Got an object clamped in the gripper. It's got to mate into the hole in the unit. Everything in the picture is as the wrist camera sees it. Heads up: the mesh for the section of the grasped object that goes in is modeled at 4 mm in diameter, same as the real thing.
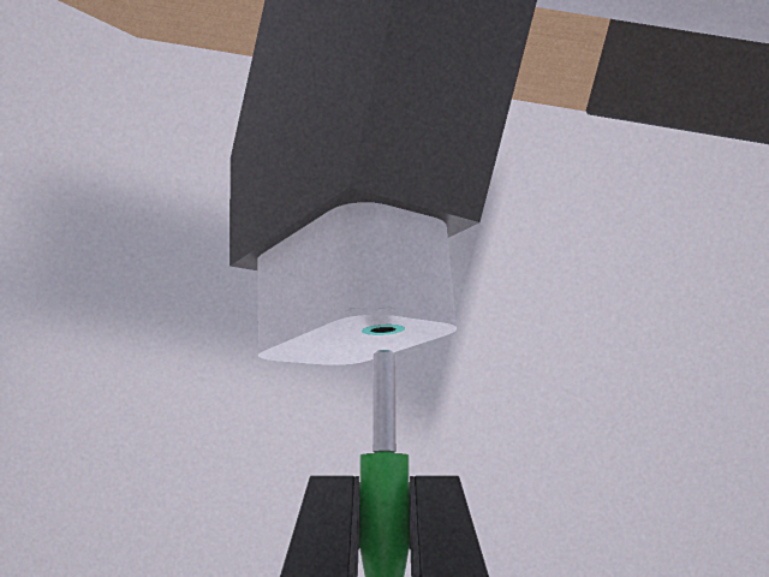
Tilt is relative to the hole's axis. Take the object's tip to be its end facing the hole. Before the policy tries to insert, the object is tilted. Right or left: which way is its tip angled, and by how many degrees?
Right, 4 degrees
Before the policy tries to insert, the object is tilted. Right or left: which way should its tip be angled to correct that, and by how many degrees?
Left, 4 degrees
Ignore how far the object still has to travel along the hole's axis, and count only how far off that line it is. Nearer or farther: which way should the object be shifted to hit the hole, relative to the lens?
Nearer
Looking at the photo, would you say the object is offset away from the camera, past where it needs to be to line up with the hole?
Yes
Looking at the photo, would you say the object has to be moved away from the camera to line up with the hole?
No
